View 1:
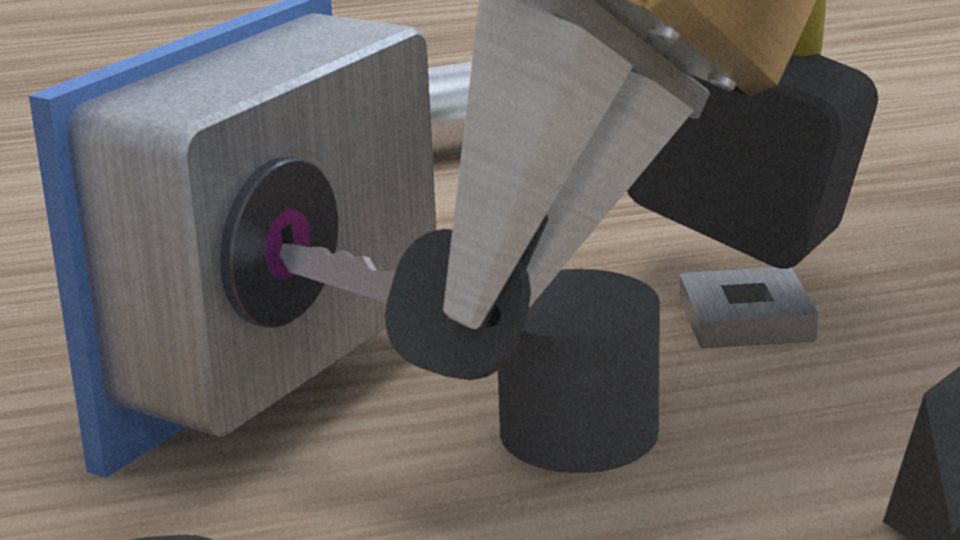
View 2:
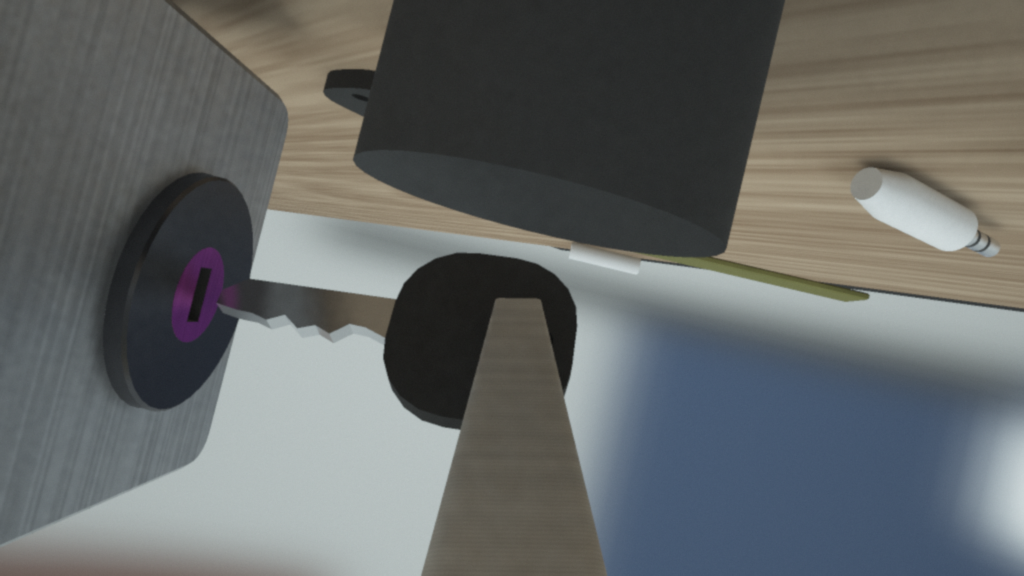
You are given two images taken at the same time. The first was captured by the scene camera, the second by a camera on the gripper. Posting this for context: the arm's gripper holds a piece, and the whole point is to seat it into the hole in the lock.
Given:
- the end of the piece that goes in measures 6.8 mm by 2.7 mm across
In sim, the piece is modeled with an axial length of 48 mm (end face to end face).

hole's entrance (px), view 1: (287, 244)
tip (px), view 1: (285, 250)
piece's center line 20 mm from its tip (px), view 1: (379, 279)
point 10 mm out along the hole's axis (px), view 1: (332, 254)
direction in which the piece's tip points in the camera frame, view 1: [-0.87, -0.26, 0.42]
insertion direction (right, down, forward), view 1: [-0.85, -0.19, 0.50]
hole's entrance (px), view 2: (199, 294)
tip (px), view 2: (222, 301)
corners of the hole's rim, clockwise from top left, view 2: (200, 266), (211, 268), (197, 321), (186, 321)
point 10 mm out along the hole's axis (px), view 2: (272, 313)
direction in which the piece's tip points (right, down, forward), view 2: [-0.99, -0.14, 0.07]
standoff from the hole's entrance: 1.9 mm
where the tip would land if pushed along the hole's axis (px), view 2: (209, 298)
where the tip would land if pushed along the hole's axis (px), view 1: (277, 248)
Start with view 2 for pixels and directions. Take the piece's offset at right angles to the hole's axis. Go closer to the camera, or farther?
Closer.
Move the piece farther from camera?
No
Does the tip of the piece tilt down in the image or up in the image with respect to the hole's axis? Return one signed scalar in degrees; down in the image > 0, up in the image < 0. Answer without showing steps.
5.6
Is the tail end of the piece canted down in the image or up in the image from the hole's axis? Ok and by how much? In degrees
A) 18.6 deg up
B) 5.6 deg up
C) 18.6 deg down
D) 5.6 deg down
B
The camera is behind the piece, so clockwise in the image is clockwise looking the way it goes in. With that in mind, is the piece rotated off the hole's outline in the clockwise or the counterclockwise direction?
It's rotated off in the clockwise direction.
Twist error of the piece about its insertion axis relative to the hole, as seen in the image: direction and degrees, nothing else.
clockwise 29.2°
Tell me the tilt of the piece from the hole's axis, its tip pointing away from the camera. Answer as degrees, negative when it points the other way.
2.9
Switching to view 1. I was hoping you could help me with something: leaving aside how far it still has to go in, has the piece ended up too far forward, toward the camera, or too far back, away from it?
forward
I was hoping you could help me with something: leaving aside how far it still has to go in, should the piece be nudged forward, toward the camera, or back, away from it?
back
